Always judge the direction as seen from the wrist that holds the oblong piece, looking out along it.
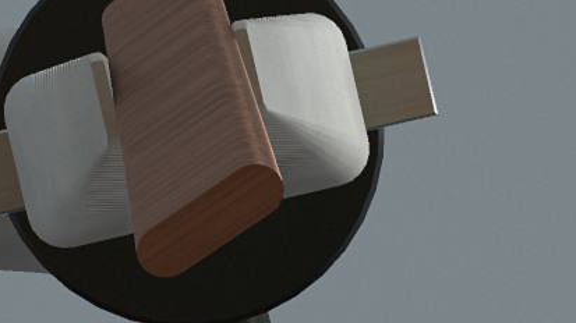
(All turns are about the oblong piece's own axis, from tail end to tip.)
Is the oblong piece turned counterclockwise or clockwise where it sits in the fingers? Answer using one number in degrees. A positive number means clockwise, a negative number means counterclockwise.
23
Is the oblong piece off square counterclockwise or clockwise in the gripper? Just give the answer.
clockwise
